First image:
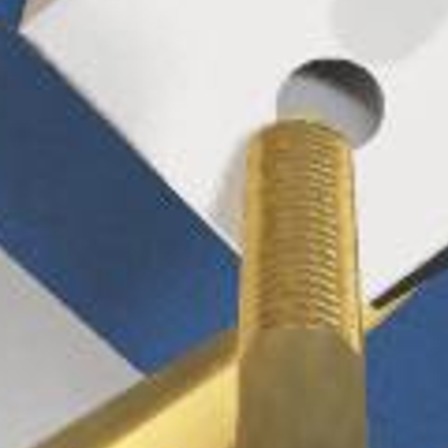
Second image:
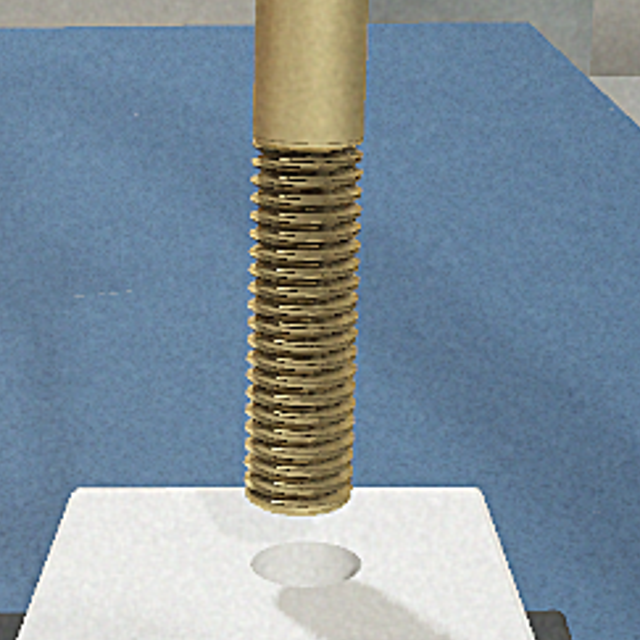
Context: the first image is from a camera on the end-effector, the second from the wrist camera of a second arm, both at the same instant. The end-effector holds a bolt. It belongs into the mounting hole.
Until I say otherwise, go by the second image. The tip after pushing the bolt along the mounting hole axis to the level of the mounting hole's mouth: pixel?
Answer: x=298, y=577

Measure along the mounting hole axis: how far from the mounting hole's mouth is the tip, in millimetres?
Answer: 8 mm

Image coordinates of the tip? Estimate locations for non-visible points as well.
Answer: x=298, y=496

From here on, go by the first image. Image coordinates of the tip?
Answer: x=299, y=160

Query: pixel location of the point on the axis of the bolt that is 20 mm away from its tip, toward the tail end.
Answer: x=300, y=284

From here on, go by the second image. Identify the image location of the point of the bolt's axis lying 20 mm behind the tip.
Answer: x=304, y=279

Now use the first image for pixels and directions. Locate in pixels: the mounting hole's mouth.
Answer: x=330, y=107

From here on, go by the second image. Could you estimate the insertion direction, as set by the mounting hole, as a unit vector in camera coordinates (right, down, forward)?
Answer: [0.00, 0.99, 0.13]

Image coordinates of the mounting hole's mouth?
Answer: x=306, y=563

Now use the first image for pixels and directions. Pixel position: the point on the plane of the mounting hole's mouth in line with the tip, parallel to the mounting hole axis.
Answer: x=298, y=121

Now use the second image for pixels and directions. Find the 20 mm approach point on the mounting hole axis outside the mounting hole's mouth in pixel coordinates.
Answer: x=305, y=353

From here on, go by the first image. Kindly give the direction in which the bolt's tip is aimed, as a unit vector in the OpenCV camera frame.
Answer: [0.01, -0.36, 0.93]

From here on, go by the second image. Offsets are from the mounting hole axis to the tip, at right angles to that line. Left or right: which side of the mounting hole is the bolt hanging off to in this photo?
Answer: left

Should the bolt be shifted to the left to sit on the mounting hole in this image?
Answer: No

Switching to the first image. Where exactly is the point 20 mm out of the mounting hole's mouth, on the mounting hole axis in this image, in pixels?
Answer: x=334, y=213

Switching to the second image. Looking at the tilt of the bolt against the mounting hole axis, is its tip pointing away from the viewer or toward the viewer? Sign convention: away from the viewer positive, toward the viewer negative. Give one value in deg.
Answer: 1

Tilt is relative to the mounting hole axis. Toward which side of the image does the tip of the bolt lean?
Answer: Left

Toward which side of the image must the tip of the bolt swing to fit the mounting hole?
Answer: Right

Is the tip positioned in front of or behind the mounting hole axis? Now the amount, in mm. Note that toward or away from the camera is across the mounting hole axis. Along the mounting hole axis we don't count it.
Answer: 3 mm in front

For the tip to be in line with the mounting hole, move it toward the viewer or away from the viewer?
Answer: away

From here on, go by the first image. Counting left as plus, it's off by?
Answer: 3 mm

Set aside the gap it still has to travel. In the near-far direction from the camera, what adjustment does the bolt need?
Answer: Move it nearer the camera.

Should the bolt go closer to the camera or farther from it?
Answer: Closer
